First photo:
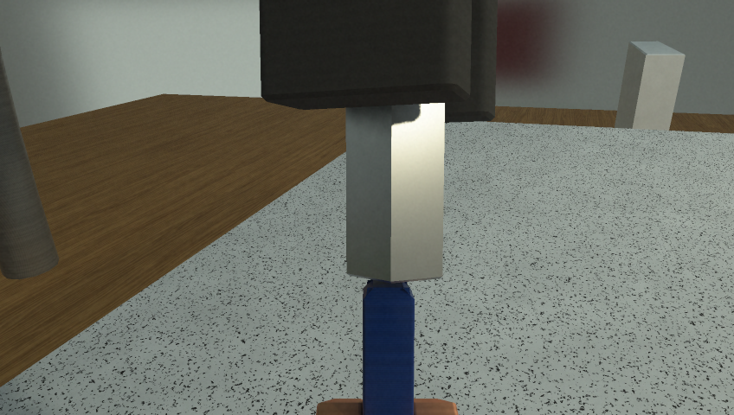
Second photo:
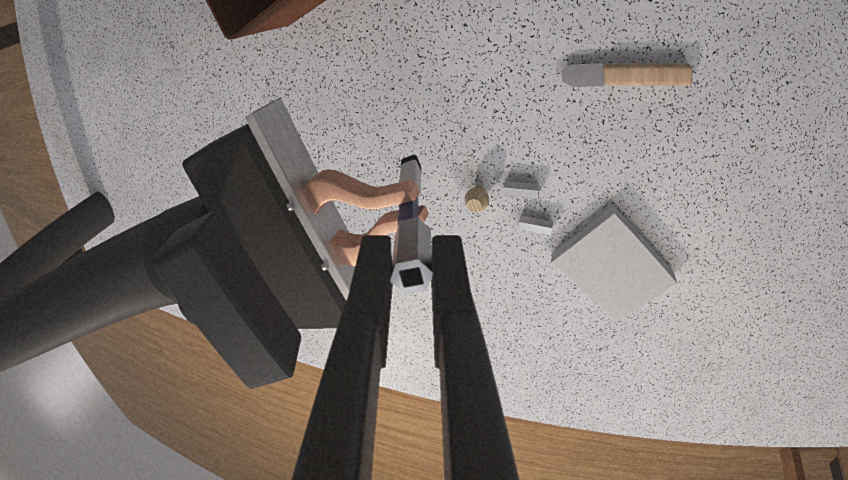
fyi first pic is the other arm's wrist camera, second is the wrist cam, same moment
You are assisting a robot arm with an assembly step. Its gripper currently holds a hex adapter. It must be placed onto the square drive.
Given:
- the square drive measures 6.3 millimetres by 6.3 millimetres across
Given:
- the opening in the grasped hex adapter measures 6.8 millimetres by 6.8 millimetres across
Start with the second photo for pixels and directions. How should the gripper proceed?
Twist the hex adapter 9° counterclockwise, as seen from its rear end. Move the hex adapter 0.002 m left. Then guide it straight on.
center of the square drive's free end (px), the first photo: x=387, y=283
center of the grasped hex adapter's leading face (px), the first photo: x=396, y=271
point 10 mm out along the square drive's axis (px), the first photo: x=388, y=205
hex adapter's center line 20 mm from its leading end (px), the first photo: x=397, y=116
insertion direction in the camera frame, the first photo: [0.00, 1.00, 0.08]
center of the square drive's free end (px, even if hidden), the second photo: x=407, y=229
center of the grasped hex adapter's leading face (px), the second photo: x=412, y=232
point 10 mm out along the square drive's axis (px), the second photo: x=407, y=242
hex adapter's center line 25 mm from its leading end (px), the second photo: x=411, y=269
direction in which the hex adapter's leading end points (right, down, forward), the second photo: [0.00, -0.49, 0.87]
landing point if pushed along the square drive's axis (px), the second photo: x=412, y=231
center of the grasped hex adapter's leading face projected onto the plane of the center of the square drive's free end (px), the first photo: x=396, y=280
